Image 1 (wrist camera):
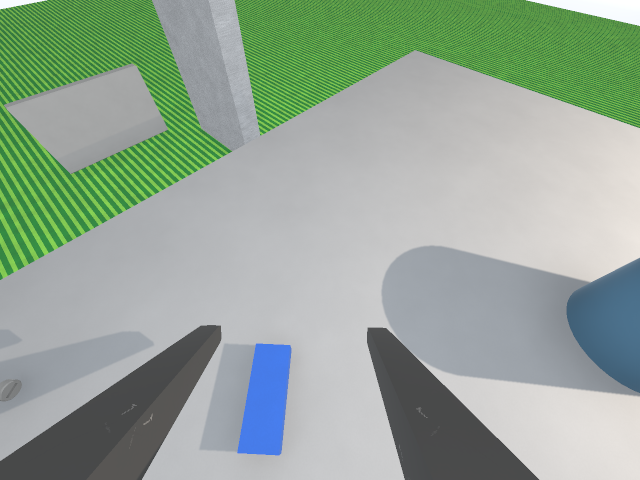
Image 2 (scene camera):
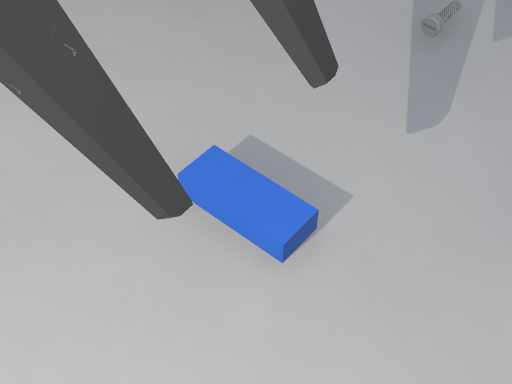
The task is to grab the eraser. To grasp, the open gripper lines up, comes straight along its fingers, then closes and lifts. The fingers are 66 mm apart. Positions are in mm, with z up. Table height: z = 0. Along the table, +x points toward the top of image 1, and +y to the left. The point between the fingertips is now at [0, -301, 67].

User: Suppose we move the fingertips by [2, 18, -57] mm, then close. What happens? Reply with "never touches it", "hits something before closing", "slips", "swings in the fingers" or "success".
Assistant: success

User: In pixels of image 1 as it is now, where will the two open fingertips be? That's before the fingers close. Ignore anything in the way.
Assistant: [220, 353] and [324, 354]

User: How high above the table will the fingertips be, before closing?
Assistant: 10 mm

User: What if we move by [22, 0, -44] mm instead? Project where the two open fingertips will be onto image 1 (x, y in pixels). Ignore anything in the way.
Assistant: [248, 316] and [352, 317]

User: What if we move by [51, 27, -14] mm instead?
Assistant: [200, 252] and [310, 253]

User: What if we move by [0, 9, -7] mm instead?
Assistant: [206, 335] and [346, 337]

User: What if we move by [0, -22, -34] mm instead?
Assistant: [278, 349] and [396, 350]
